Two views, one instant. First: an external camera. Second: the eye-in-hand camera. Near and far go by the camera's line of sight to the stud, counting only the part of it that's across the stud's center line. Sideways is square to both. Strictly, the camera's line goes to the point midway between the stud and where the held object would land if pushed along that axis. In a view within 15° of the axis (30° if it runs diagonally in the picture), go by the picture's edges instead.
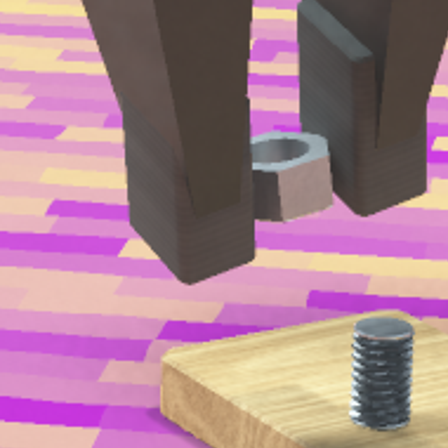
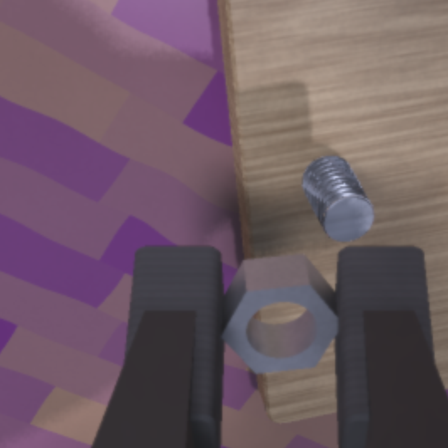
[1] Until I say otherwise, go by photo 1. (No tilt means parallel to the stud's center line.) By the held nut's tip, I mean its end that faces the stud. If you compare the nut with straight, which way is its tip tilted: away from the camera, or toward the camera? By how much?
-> Away from the camera, 4 degrees
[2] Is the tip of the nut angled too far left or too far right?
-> Too far right
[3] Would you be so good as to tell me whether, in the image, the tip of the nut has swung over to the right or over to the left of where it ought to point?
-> It has swung 7° over to the right.
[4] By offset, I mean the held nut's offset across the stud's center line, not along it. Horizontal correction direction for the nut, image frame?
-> right
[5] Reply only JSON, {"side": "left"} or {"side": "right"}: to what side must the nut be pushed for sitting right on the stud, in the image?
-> {"side": "right"}
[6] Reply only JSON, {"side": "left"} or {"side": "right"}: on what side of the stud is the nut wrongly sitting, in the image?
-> {"side": "left"}
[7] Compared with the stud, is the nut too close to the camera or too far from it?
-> Too close
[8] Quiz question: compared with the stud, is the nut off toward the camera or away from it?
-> Toward it
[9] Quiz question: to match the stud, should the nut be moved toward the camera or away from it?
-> Away from it
